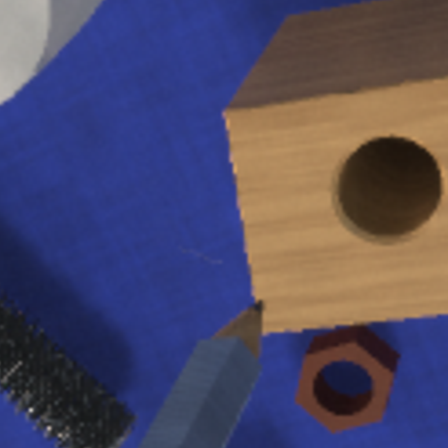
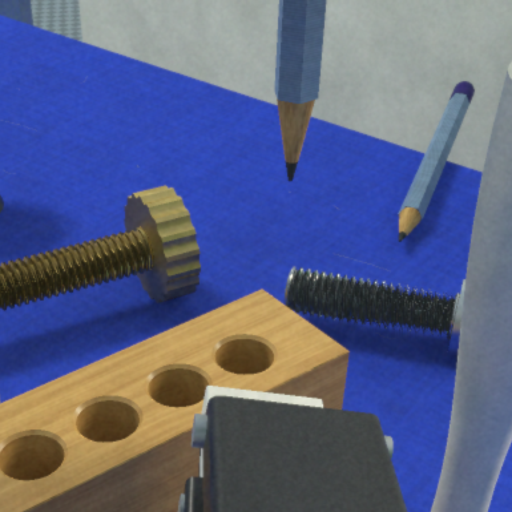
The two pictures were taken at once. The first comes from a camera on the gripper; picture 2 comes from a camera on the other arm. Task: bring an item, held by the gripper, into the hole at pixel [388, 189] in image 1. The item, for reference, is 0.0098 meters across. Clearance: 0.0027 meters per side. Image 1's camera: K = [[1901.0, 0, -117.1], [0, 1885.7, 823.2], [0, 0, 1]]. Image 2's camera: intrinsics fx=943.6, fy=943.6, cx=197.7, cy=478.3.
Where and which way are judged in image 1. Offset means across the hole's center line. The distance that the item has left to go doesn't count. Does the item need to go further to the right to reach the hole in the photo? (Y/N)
Y

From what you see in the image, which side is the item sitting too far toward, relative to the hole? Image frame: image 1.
The left

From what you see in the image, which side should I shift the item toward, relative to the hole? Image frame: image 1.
The right

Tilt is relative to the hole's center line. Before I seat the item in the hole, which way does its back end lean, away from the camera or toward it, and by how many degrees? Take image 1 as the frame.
Away from the camera, by 2 degrees.
